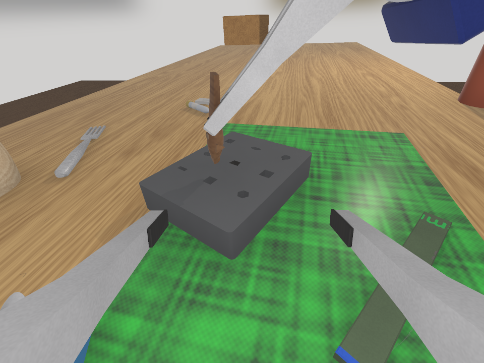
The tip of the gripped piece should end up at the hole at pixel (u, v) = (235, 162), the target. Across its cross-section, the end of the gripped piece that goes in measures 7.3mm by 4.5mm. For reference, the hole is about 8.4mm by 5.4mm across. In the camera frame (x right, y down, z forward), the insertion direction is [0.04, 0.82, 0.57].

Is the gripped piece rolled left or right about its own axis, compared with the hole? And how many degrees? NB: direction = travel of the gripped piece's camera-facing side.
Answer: Can't tell exactly from this view: probably between 40.0 degrees left and 5.0 degrees right. A closer look or another angle would help.
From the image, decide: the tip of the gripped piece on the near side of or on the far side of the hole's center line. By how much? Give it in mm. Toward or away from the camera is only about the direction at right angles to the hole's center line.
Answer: 11 mm to the near side
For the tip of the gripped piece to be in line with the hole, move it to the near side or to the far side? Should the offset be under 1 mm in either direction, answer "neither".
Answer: far side
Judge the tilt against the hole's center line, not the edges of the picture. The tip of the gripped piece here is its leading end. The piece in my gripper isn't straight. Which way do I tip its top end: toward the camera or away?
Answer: Away from the camera.
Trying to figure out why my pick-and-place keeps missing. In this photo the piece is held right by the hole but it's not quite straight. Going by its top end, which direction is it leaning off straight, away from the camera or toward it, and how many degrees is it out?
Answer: Toward the camera, 5.1°
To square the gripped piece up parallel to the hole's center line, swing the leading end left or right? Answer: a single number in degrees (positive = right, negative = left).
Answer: +5.3
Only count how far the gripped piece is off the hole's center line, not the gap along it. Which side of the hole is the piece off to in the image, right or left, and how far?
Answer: Left, 15 mm
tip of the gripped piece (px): [215, 162]
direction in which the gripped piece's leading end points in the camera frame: [-0.06, 0.77, 0.63]
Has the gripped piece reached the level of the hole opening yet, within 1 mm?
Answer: no
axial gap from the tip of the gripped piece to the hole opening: 8 mm
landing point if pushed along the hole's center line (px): [216, 172]
